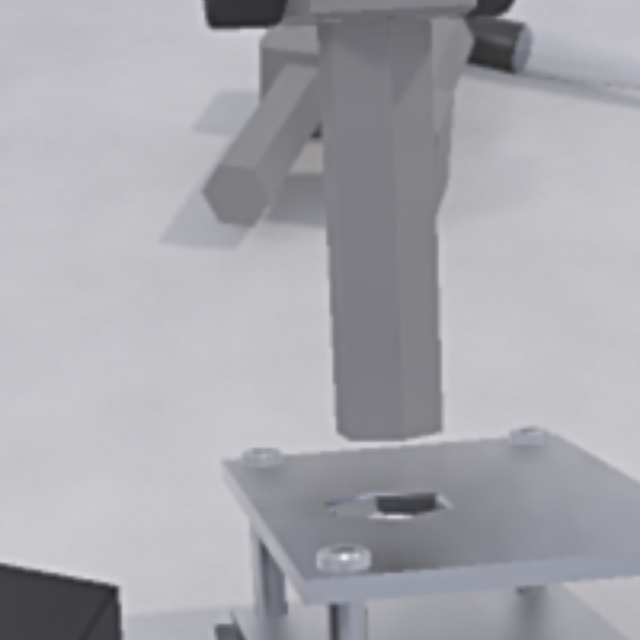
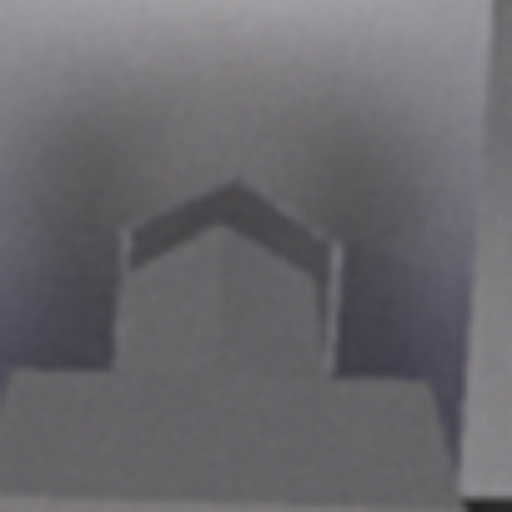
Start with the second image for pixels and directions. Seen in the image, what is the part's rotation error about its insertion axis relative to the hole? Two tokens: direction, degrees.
anticlockwise 4

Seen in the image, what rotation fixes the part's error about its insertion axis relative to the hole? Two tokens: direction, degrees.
clockwise 4

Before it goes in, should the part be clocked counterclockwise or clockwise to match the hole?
clockwise
